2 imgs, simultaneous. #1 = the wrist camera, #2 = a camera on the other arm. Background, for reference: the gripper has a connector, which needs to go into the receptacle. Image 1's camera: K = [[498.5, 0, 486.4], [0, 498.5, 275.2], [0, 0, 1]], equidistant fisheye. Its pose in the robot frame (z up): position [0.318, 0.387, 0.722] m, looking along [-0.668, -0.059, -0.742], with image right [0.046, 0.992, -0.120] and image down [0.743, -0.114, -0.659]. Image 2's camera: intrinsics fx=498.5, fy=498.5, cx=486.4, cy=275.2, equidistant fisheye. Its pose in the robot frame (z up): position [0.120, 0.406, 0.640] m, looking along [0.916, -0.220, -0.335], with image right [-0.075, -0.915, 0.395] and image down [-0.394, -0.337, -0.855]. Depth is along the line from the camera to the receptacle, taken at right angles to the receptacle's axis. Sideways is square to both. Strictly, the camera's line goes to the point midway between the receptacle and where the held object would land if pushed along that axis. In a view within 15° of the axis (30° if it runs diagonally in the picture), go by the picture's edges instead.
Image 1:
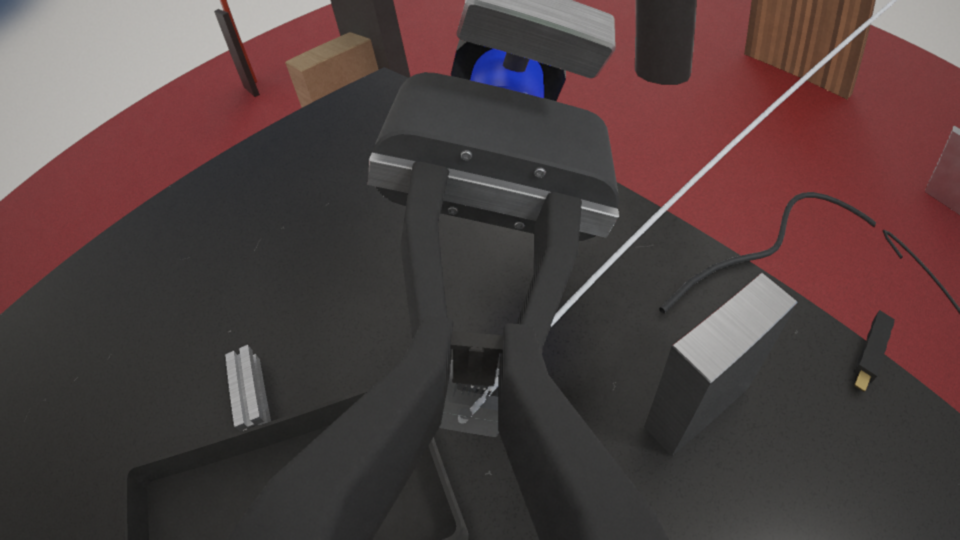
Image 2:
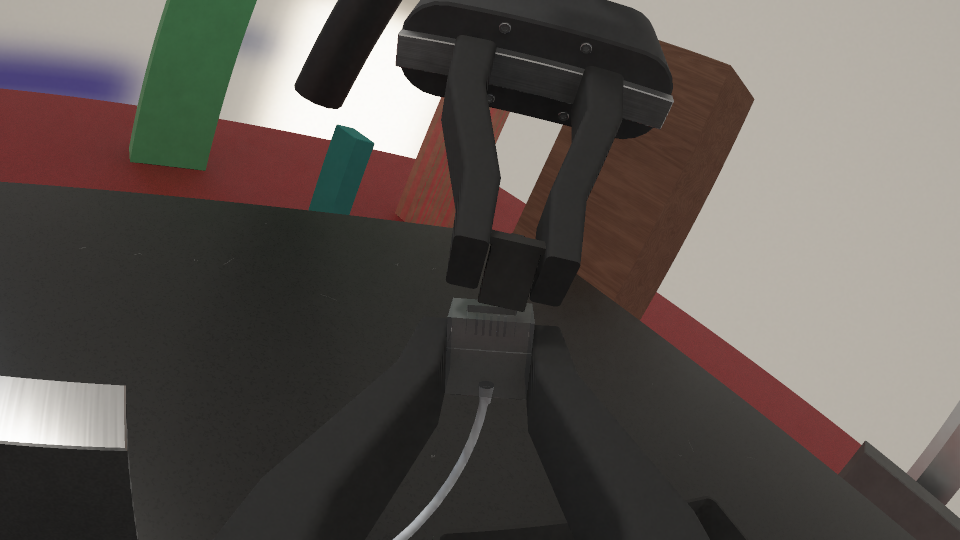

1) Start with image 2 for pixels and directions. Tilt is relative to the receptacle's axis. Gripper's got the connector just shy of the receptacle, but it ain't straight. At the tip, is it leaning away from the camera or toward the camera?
Away
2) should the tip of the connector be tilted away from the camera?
no
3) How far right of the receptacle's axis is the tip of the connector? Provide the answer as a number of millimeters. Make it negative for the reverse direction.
+2
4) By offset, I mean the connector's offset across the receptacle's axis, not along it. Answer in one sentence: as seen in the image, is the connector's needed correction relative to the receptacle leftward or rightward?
Its needed correction is leftward.
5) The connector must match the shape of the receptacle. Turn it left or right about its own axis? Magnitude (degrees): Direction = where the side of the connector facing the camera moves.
Left, 1°
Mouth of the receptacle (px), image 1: [479, 385]
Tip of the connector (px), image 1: [473, 379]
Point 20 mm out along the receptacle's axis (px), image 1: [493, 356]
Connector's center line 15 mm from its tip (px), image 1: [476, 349]
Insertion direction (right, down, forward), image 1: [-0.22, 0.60, 0.77]
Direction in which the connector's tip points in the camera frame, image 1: [-0.07, 0.72, 0.69]
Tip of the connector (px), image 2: [501, 303]
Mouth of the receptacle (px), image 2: [491, 310]
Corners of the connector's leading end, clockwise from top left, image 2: [478, 294], [523, 304], [524, 312], [477, 302]
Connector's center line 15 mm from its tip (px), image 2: [514, 254]
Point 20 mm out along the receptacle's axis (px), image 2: [497, 239]
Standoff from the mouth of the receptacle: 2 mm
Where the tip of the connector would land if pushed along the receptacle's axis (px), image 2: [500, 311]
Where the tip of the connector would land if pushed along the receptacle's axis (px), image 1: [472, 382]
